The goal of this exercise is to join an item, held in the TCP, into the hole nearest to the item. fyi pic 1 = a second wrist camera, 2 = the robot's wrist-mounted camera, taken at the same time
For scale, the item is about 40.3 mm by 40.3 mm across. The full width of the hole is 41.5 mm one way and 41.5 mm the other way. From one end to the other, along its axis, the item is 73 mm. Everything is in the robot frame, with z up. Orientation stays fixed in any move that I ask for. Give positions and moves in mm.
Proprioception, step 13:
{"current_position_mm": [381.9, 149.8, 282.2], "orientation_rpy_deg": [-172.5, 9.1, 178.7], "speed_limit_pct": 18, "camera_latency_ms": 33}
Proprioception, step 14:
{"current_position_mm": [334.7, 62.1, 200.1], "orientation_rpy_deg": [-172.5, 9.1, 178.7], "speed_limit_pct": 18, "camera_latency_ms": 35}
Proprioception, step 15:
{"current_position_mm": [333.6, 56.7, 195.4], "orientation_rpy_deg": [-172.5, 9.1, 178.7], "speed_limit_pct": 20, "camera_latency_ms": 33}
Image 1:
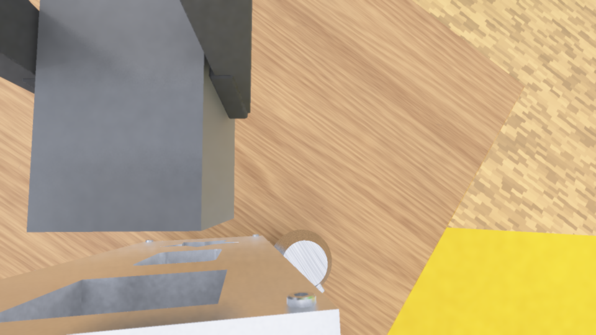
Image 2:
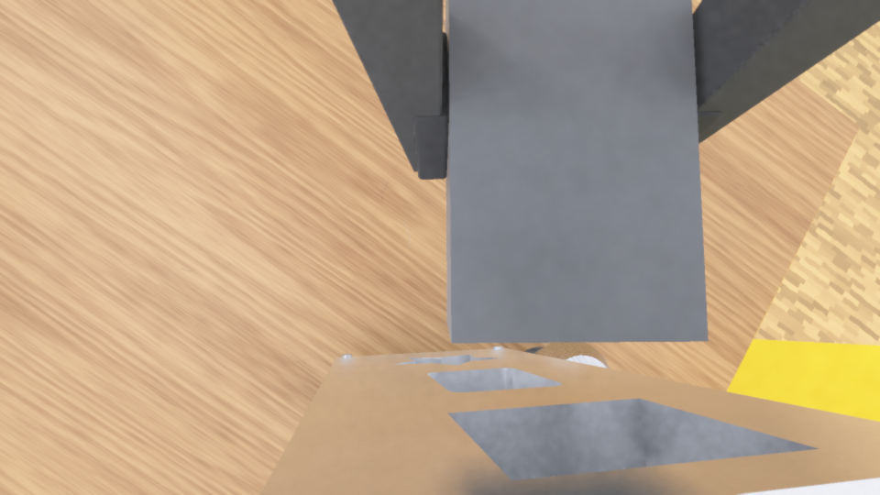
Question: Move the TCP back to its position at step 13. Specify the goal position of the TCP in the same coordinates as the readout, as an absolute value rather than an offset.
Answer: [381.9, 149.8, 282.2]
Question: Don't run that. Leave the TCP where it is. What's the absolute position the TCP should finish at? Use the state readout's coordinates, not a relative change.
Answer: [333.6, 56.7, 195.4]
